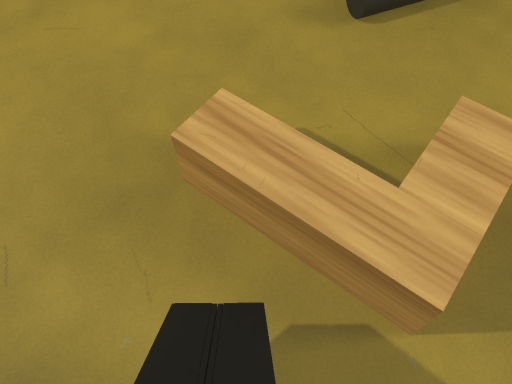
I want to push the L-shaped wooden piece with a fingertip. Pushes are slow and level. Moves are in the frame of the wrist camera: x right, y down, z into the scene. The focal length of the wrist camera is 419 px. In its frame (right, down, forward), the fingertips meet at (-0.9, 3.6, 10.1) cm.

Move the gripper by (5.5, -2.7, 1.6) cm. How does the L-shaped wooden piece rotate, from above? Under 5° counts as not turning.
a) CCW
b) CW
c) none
a

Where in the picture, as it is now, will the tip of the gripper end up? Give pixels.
(421, 221)

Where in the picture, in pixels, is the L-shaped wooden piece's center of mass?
(358, 196)

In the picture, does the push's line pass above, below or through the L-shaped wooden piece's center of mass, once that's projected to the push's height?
Below it
